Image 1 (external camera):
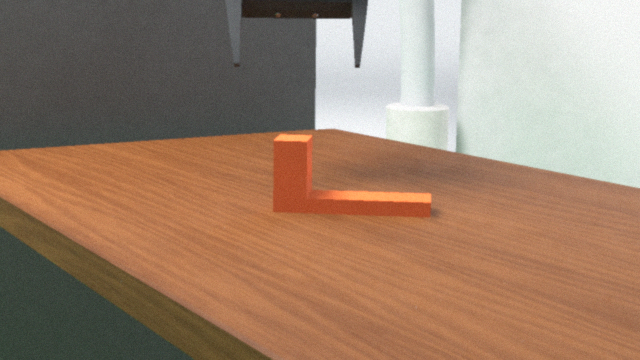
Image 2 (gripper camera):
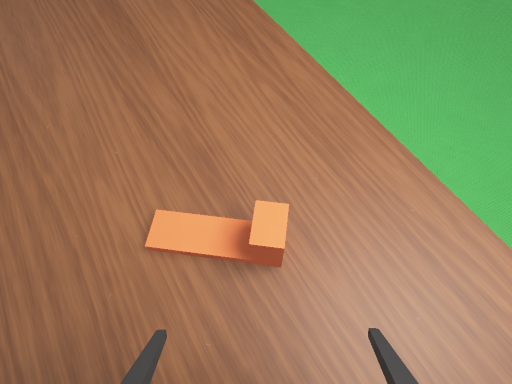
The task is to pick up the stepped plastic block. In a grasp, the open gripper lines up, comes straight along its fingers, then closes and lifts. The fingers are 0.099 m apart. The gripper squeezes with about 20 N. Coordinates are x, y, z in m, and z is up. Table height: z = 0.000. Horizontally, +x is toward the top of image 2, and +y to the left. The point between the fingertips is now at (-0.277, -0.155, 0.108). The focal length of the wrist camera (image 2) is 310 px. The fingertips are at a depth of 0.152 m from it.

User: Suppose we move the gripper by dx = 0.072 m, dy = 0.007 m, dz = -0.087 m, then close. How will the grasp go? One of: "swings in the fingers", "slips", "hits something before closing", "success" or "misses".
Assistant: success
